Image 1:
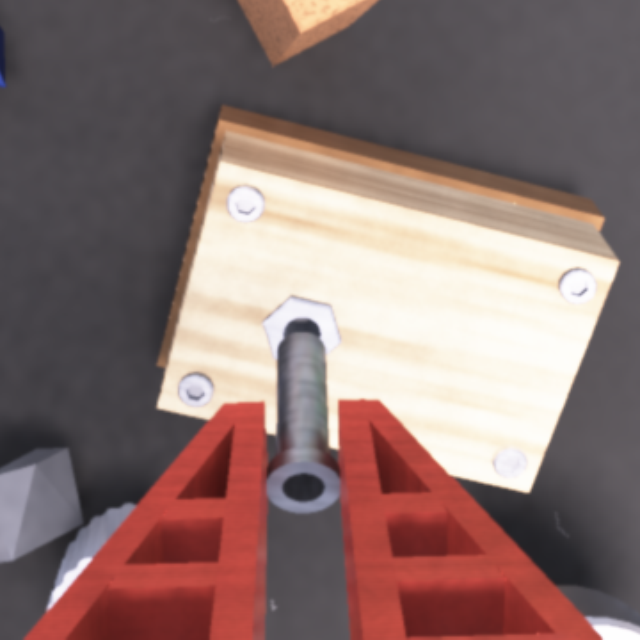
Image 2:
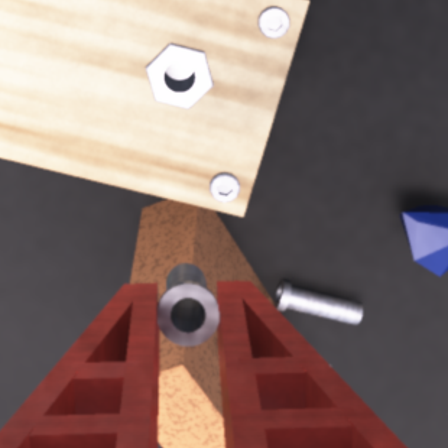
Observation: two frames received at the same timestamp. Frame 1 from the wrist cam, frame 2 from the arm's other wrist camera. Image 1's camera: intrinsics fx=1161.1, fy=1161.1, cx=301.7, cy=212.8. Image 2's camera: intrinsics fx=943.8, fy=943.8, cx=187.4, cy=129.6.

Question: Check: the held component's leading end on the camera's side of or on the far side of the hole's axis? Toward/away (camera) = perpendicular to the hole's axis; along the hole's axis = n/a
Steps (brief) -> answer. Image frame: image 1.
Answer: Image 1: leading end at (301, 350), hole at (302, 334)
Image 2: leading end at (186, 282), hole at (179, 77)
Let g be the gap along the axis, d the offset away from image 1's camera, and s the offset to the right in image 1
s ≈ -0.1 mm
In image 1 it looks 2.0 mm out along the axis: 0.45 g + 0.9 d = 2.0
In image 2 it looks 31.2 mm out along the axis: 0.24 g - 0.97 d = 31.2
Solving: g = 46.0 mm, d = -20.8 mm
Answer: camera's side
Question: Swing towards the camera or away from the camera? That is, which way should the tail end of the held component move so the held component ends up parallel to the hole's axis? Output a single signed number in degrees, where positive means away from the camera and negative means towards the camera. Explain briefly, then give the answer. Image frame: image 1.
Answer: Leading end at (301, 350)
20 mm back along its center line: (303, 477)
If it were straight, that would be at (303, 438)
The difference has a component of 42.5 px away from the camera
At about 8.09 px/mm, that's 42.5 / 8.09 = 5.3 mm
Its tail end leans asin(5.3 / 20) = 15° that way, so its leading end points towards the camera
Answer: -15
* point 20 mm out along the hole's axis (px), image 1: (303, 394)
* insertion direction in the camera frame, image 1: [-0.01, -0.35, 0.94]
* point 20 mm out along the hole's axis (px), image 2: (180, 105)
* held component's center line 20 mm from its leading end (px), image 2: (187, 312)
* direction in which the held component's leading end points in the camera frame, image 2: [-0.01, -0.03, 1.00]
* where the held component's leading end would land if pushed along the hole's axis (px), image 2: (183, 178)
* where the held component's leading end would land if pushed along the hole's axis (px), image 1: (298, 217)
